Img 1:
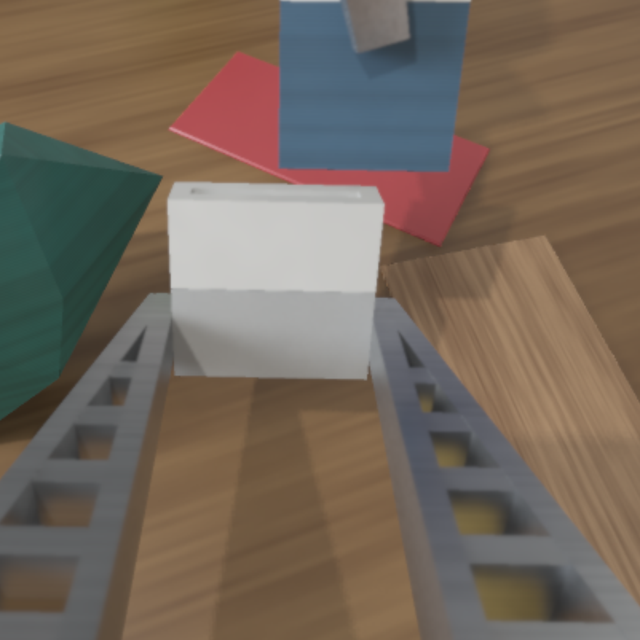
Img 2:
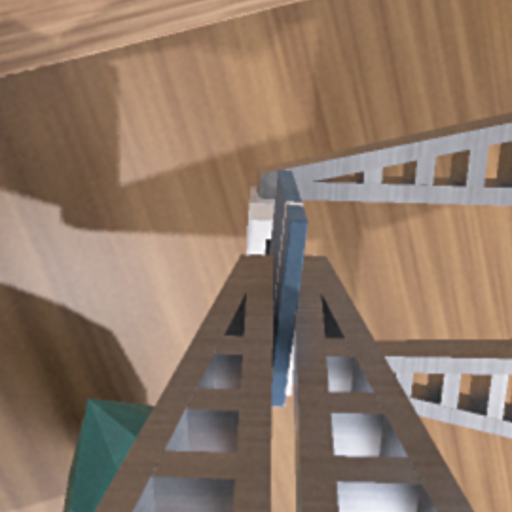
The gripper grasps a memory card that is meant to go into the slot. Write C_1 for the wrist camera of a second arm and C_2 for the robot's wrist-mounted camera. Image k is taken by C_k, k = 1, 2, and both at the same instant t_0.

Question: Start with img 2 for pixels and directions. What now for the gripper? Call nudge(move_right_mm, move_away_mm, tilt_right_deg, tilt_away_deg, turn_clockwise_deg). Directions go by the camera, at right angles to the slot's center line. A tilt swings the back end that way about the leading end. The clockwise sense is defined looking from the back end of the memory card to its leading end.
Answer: nudge(-1.5, 12.2, -1, -1, -3)
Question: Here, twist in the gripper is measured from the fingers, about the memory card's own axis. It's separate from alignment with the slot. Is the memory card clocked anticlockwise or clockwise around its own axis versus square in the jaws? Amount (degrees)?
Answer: 5° clockwise
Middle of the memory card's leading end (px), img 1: (362, 168)
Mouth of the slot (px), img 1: (275, 192)
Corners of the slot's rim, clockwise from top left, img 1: (192, 188), (358, 191), (360, 197), (190, 193)
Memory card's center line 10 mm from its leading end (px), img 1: (367, 98)
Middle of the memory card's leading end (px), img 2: (276, 244)
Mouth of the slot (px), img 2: (270, 310)
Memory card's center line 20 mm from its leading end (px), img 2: (282, 285)
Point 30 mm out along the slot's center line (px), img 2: (272, 385)
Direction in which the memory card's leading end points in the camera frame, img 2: [0.00, -0.30, 0.95]
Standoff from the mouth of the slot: 4 mm
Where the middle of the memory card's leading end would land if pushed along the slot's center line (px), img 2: (276, 238)
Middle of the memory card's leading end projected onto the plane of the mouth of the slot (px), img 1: (360, 195)
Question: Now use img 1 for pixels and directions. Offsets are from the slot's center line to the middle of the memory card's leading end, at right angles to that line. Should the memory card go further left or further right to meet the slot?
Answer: left
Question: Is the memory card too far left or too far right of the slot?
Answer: right
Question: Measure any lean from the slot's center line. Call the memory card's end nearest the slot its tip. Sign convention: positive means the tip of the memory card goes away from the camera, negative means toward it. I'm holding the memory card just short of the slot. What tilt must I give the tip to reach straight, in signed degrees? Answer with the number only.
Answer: -2
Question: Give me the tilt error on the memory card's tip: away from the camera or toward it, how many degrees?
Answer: Away from the camera, 2°
